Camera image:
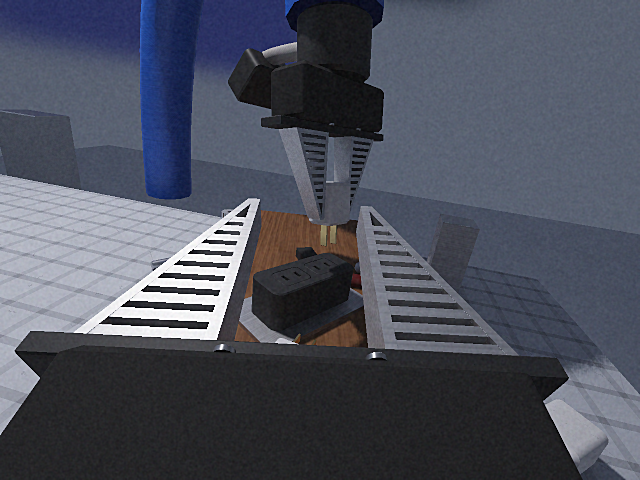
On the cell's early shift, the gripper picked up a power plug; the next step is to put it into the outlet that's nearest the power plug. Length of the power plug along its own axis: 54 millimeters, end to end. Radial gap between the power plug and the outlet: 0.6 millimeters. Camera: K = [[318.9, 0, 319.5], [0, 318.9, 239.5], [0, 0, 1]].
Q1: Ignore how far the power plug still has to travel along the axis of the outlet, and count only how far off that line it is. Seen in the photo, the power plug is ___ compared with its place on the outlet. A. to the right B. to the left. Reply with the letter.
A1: A
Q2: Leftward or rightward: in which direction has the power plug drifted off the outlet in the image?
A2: Rightward
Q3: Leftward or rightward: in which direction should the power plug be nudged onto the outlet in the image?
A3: Leftward
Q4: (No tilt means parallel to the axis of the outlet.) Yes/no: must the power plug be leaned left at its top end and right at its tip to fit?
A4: no
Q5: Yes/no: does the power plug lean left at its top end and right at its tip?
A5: yes
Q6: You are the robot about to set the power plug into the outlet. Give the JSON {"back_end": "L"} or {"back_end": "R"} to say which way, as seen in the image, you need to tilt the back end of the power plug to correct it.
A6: {"back_end": "R"}
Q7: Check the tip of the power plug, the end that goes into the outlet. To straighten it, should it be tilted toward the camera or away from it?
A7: Away from it
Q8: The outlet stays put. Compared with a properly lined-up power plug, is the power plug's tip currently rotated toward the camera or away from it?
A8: The tip is rotated 10° toward the camera.
